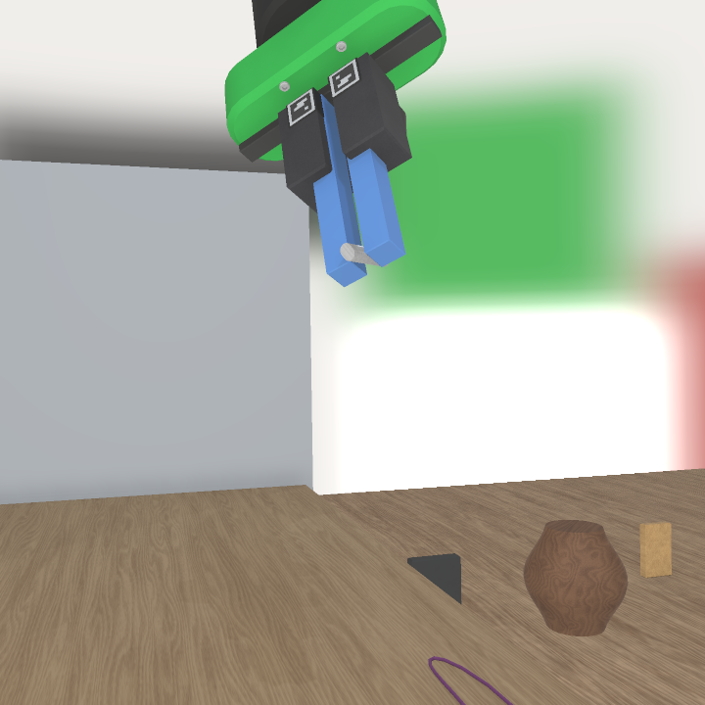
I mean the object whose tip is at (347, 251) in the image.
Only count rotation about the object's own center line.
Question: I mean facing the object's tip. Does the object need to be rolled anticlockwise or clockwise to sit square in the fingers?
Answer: Clockwise
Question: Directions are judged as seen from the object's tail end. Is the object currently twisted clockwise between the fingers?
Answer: Yes
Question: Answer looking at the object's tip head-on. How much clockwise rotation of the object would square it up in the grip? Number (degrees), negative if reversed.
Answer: 18
